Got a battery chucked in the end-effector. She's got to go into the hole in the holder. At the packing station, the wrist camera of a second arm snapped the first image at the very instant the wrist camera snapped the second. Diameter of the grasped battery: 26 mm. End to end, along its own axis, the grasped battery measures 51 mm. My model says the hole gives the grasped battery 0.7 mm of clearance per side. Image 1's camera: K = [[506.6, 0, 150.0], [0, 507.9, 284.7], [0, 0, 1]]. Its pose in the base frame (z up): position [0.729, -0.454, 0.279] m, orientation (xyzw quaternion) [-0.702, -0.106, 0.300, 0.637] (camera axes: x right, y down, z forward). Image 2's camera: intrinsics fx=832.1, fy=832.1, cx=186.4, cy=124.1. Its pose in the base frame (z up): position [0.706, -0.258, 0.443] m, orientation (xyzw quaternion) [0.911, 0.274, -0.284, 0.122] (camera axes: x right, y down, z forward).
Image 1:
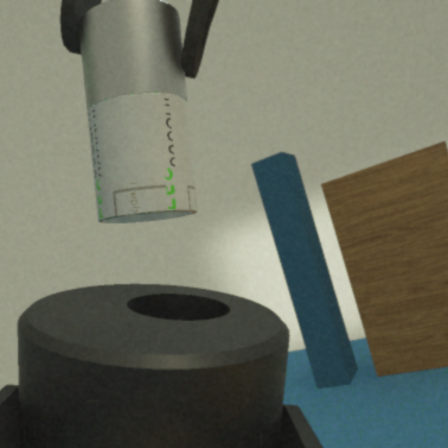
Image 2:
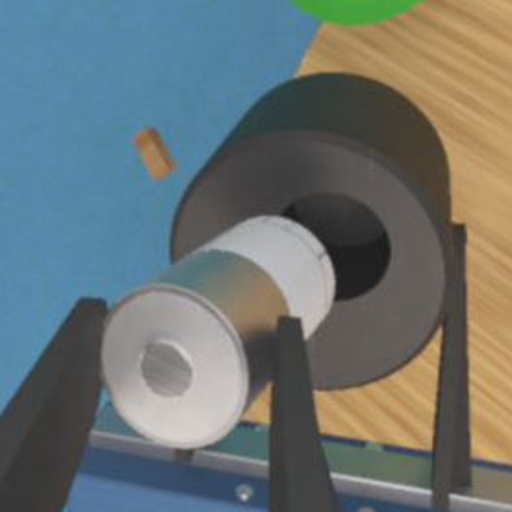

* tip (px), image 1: (147,218)
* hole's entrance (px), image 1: (178,305)
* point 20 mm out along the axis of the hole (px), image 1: (182,230)
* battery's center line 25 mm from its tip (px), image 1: (138,121)
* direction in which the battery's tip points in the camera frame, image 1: [0.10, 0.99, 0.05]
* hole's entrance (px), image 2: (330,247)
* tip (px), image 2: (273,277)
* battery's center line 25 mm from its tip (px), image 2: (228,315)
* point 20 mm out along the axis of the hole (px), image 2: (318,287)
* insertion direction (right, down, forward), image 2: [0.28, -0.28, 0.92]
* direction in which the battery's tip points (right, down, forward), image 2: [0.41, -0.11, 0.90]
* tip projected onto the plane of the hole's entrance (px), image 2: (291,234)
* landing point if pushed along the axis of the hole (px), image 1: (144,301)
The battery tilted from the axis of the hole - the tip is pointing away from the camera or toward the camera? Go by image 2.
away
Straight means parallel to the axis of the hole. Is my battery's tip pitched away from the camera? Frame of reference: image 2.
Yes.
